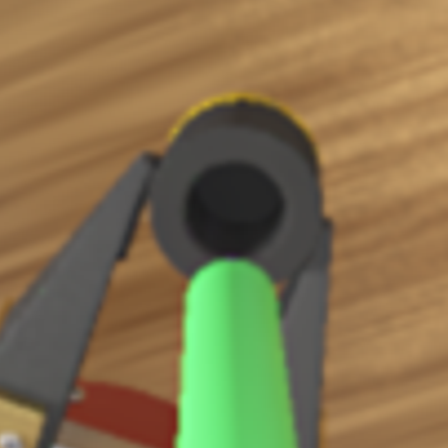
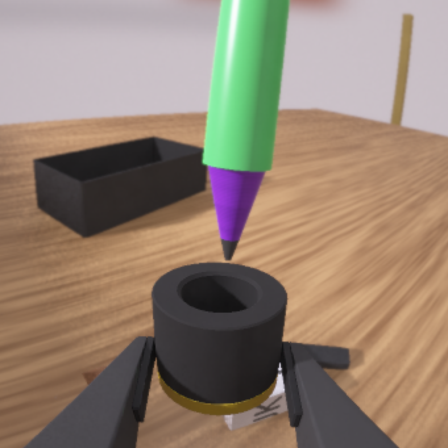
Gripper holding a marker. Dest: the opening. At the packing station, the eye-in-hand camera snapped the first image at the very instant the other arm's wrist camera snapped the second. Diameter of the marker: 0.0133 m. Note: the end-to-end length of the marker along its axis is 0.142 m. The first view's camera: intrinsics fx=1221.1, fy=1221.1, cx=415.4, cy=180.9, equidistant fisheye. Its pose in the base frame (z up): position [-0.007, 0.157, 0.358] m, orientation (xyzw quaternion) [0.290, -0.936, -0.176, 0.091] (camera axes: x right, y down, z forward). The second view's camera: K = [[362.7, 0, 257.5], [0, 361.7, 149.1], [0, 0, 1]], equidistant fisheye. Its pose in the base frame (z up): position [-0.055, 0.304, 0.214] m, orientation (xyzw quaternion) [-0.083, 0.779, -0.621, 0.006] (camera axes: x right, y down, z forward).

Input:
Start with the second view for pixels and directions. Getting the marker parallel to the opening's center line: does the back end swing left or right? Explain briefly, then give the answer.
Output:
Leading end at (227, 259)
30 mm back along its center line: (243, 111)
If it were straight, that would be at (236, 110)
The difference has a component of 7.5 px right
At about 5.3 px/mm, that's 7.5 / 5.3 = 1.4 mm
Its back end leans asin(1.4 / 30) = 3° that way, so its leading end points left
Final answer: Left
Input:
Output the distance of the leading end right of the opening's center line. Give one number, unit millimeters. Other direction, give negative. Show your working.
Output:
Leading end at (227, 259), opening at (219, 289)
Gap along the axis ≈ 10.1 mm
Pushed straight in, it lands at (226, 301)
Its miss has a component of 6.8 px right
Scale that way ≈ 4.56 px/mm
Offset = 6.8 / 4.56 = 1.5 mm
Final answer: 1.5
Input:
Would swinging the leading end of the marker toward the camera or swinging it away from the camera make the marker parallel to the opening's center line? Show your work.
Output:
If it were straight, the marker would be seen about 65° from end-on
It's seen about 68° from end-on
Its back end leans 68 - 65 = 3° away from the camera, so its leading end points toward the camera
Final answer: Away
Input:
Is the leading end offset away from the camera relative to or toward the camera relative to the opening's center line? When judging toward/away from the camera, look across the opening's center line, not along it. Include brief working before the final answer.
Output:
The second view: leading end at (227, 259), opening at (219, 289)
The first view: leading end at (230, 261), opening at (235, 212)
Let g be the gap along the axis, d the offset away from the second view's camera, and s the offset to the right in the second view
s ≈ 1.5 mm
In the second view it looks 6.3 mm out along the axis: 0.87 g + 0.5 d - 0.01 s = 6.3
In the first view it looks 8.1 mm out along the axis: 0.31 g - 0.93 d + 0.2 s = 8.1
Solving: g = 10.1 mm, d = -5.0 mm
Final answer: Toward
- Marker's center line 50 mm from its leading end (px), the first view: (235, 385)
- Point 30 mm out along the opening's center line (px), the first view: (226, 274)
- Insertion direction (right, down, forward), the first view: [-0.09, -0.28, 0.95]
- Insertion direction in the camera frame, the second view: [-0.07, 0.99, 0.13]
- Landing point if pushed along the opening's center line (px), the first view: (233, 241)
